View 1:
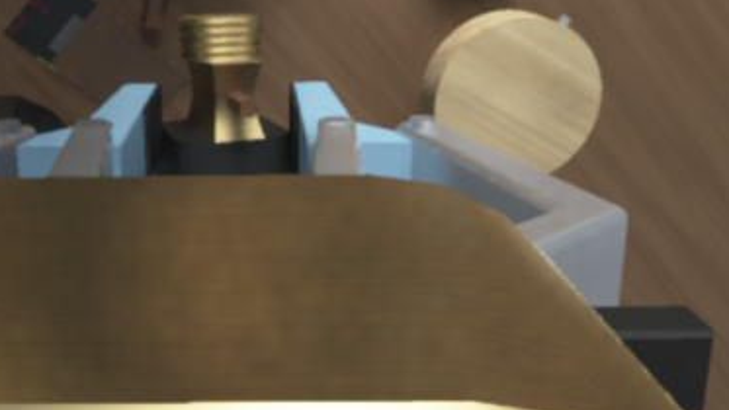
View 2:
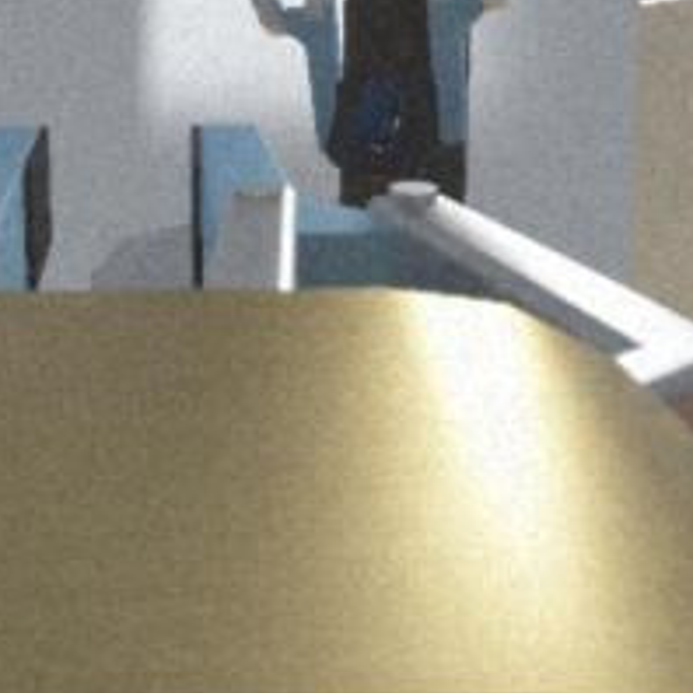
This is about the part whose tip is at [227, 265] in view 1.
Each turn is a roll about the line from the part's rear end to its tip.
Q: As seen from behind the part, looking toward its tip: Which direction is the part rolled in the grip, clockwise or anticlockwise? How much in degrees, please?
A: anticlockwise, 17 degrees
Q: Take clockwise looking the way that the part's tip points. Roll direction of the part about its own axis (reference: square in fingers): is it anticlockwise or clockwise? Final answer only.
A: anticlockwise
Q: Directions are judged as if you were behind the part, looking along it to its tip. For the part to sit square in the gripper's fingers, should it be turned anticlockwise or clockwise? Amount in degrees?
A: clockwise, 17 degrees
